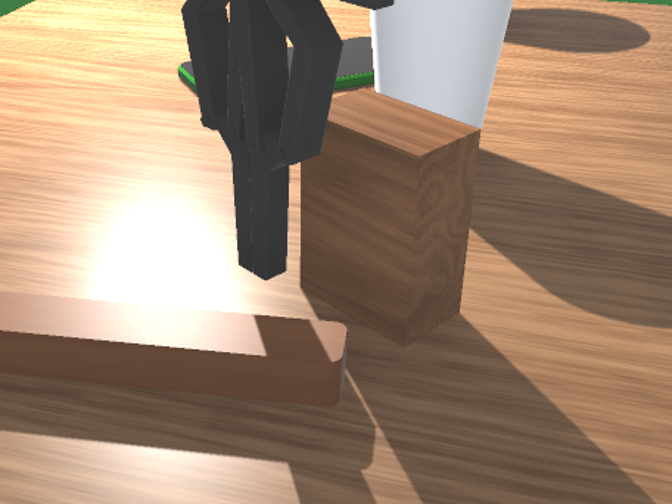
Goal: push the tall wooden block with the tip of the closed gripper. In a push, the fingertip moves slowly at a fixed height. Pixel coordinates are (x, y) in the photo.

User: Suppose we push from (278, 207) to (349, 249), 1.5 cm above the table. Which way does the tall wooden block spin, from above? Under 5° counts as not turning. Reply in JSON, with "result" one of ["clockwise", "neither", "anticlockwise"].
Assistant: {"result": "neither"}

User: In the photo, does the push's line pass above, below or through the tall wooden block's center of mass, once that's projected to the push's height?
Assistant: Through it
